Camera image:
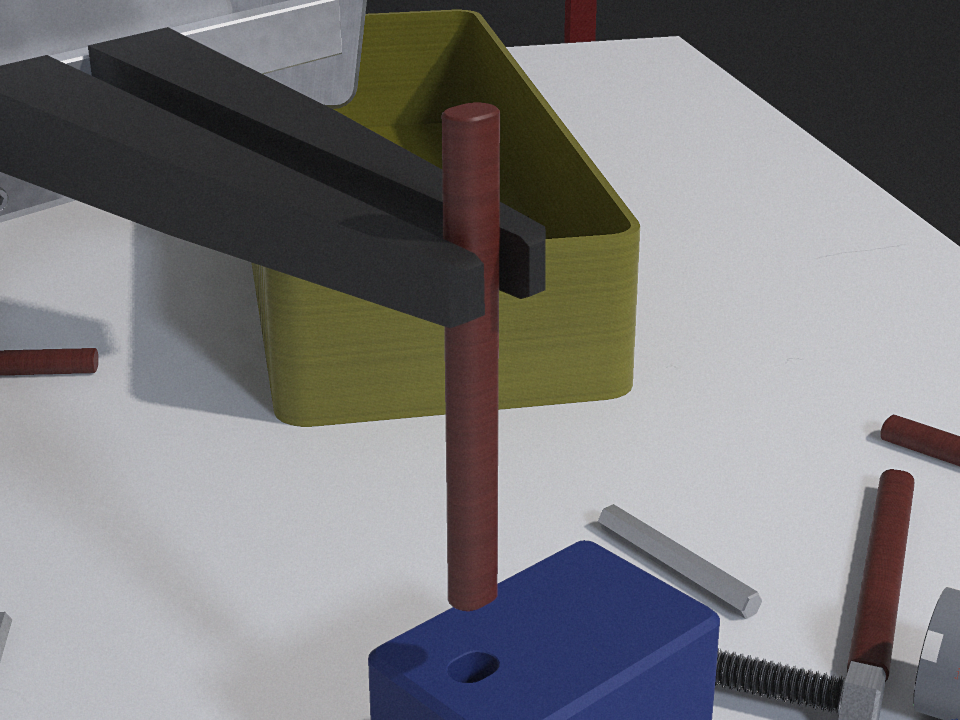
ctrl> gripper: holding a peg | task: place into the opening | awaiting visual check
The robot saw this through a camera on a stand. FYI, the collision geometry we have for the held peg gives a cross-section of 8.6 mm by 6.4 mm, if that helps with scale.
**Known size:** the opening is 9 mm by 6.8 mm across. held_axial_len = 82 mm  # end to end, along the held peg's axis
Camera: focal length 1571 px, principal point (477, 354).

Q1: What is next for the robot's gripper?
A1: It's lined up and straight, so slide it straight in.
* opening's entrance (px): (472, 666)
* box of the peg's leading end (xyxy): [447, 584, 497, 612]
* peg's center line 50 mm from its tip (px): (471, 317)
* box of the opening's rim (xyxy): [447, 651, 498, 682]
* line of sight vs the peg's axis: 54.9°
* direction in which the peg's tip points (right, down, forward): [0.00, 0.90, 0.44]
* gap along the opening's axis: 13.6 mm
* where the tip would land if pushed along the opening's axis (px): (473, 666)
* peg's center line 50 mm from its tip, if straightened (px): (471, 317)
